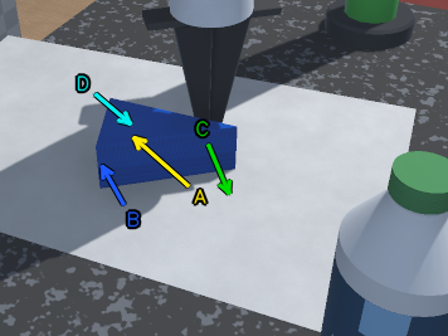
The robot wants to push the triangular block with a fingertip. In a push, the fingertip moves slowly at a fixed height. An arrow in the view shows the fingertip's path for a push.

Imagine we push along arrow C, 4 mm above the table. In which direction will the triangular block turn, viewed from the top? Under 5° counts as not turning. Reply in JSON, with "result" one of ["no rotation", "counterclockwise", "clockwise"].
{"result": "clockwise"}
